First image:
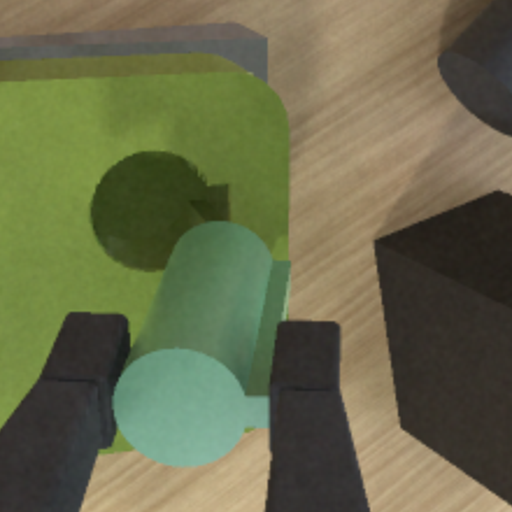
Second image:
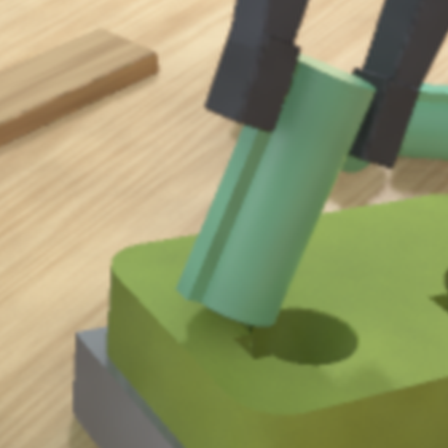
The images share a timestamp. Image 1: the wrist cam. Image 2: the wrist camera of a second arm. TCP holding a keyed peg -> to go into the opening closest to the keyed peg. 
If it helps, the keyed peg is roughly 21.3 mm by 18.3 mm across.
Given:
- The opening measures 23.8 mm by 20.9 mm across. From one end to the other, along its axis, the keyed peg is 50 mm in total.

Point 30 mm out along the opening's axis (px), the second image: x=323, y=198
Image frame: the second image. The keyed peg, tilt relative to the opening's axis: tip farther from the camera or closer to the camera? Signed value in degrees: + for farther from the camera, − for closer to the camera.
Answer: -14.4
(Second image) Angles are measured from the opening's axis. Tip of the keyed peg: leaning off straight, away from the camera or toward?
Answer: Toward
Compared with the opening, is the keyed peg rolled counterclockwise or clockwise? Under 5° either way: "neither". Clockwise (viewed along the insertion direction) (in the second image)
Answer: neither
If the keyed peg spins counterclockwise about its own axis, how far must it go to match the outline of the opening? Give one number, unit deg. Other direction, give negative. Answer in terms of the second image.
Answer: 0.0
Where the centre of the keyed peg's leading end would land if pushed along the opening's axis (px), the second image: x=229, y=319
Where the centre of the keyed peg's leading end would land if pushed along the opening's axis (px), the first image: x=216, y=264
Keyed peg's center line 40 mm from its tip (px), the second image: x=310, y=117
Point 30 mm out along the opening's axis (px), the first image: x=193, y=267
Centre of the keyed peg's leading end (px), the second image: x=231, y=304
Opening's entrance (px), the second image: x=304, y=335
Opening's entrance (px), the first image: x=153, y=211
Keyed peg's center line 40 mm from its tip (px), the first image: x=190, y=376
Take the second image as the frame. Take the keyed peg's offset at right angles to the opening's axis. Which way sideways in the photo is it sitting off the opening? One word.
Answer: left
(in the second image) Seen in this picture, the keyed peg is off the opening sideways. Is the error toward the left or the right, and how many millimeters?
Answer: Toward the left, 15.0 mm
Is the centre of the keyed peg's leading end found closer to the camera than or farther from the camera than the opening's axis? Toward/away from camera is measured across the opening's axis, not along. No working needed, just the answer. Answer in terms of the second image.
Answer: Farther
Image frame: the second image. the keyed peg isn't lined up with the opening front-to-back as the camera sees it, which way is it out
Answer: back, away from the camera
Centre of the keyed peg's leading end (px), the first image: x=221, y=270
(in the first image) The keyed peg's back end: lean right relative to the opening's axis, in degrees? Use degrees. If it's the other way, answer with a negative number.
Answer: -21.1
